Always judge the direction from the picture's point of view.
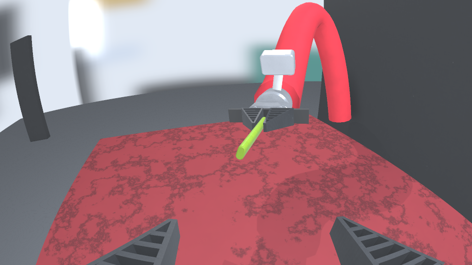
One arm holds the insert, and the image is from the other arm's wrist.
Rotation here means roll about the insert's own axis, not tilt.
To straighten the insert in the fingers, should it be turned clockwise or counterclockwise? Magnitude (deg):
Counterclockwise, 22 degrees
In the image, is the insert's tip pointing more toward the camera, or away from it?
Toward
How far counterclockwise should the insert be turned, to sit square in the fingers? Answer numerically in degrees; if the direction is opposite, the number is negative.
22
